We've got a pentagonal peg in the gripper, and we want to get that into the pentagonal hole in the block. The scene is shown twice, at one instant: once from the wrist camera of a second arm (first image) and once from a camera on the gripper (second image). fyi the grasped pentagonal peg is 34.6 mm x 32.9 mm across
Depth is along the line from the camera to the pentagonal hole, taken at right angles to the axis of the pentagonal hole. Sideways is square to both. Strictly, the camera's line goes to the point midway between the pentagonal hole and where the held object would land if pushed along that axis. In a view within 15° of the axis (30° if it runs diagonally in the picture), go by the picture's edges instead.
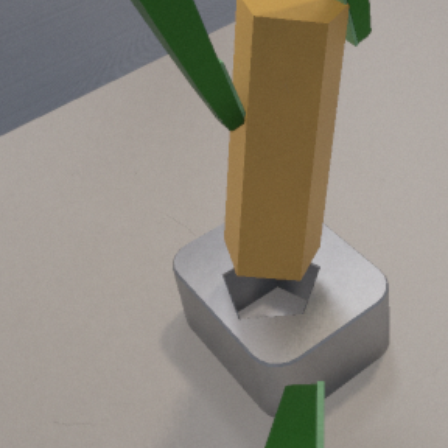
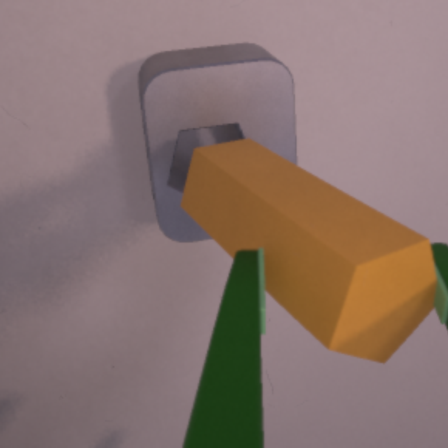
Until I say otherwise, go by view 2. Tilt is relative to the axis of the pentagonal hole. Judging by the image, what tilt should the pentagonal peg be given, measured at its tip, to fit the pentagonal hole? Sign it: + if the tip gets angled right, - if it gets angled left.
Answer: 14°
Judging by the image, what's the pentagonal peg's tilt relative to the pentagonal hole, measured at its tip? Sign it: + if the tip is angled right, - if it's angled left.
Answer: -14°
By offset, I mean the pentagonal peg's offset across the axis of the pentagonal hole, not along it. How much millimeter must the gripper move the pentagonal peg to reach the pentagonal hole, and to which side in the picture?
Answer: 1 mm to the left
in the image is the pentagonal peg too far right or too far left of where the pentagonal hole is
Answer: too far right
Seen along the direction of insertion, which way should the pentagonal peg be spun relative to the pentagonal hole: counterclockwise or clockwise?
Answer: It should be spun counterclockwise.
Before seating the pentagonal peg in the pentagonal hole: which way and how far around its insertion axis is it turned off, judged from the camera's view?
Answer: clockwise 3°
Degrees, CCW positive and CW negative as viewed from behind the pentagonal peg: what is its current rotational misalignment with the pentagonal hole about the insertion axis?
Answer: -3°
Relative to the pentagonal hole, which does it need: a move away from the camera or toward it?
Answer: toward
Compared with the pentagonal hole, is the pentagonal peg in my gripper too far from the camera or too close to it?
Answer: It's too far from the camera.
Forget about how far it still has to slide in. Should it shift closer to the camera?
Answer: Yes
